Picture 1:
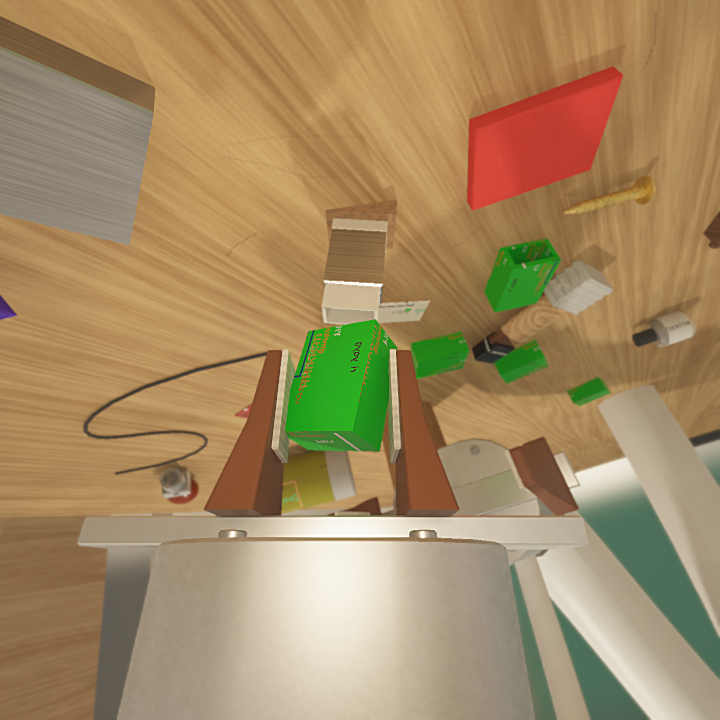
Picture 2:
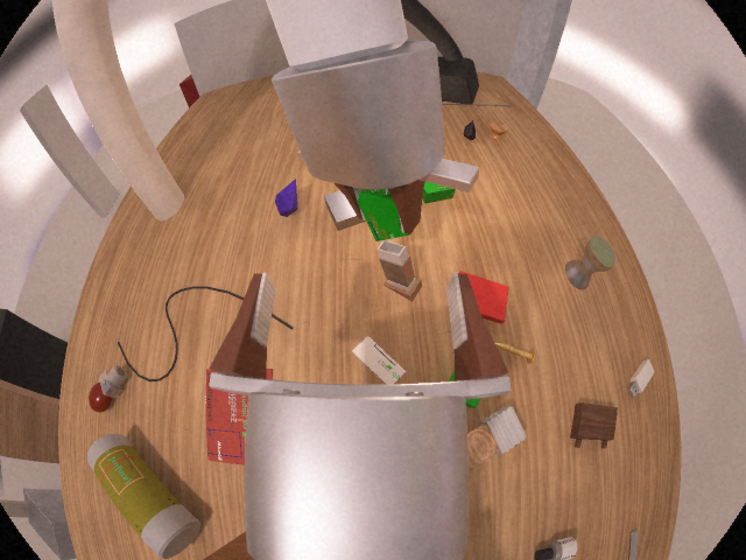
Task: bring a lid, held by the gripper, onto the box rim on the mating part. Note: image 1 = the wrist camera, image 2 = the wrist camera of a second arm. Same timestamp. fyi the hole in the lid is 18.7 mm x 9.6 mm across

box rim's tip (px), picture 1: [350, 316]
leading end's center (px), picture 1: [352, 338]
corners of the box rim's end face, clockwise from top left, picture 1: [321, 306], [378, 310], [377, 326], [324, 322]
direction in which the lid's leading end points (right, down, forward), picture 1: [0.19, -0.85, 0.49]
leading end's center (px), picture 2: [393, 231]
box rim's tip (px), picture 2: [391, 247]
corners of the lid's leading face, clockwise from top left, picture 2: [378, 227], [411, 221], [411, 235], [376, 242]
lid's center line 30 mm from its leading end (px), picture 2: [379, 194]
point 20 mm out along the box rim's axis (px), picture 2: [384, 226]
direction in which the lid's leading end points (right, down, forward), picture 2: [0.34, 0.62, 0.71]
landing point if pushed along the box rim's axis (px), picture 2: [397, 243]
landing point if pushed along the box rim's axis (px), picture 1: [356, 307]
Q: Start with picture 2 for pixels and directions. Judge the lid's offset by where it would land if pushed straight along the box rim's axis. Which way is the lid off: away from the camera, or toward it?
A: away
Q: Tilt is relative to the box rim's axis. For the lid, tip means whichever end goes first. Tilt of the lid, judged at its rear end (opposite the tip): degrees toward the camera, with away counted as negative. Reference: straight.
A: -4°
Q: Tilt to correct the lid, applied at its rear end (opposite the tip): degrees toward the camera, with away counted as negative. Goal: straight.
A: 4°
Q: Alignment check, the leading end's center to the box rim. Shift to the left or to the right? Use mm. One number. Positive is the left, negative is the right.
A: 5.0
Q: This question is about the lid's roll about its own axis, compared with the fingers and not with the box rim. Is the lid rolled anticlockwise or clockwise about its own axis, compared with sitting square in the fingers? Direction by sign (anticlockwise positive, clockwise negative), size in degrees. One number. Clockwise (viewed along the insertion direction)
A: 29
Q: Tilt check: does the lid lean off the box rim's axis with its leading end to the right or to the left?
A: right
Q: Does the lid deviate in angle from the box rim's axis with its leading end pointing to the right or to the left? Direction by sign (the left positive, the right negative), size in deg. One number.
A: -4
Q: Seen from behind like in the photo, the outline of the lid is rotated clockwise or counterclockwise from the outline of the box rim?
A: counterclockwise
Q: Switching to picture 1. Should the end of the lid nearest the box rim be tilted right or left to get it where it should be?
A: left
